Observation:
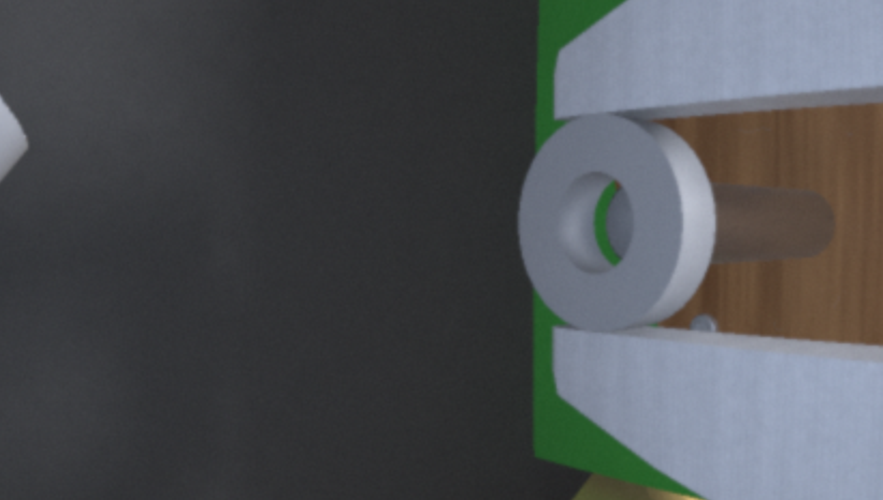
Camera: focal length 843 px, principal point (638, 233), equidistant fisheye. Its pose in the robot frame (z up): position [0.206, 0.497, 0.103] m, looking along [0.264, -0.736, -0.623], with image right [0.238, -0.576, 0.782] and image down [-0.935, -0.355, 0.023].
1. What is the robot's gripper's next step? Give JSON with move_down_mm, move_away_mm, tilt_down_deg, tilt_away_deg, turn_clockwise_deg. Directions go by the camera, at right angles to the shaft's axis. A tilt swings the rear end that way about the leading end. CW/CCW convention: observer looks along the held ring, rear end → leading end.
{"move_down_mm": 0.0, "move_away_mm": 0.1, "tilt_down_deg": 0, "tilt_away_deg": 0, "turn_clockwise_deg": 0}

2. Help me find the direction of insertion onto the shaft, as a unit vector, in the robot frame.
[0.36, -0.93, 0.00]

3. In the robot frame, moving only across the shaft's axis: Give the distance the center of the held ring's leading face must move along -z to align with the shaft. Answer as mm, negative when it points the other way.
0.1

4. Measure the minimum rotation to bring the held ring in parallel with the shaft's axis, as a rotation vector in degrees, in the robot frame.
[0, 0, 0]

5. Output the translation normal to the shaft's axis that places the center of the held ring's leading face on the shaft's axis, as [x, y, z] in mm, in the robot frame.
[0.0, 0.0, -0.1]
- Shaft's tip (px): (636, 223)
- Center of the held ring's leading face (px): (629, 223)
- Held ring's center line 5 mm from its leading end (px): (595, 222)
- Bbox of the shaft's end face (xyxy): [606, 183, 668, 262]
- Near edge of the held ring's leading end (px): (717, 223)
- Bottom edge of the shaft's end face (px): (636, 262)
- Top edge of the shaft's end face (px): (636, 183)
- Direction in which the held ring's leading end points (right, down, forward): [0.62, -0.01, 0.78]
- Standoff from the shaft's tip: 1.2 mm
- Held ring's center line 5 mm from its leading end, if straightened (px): (595, 222)
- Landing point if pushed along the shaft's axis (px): (638, 223)
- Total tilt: 0°
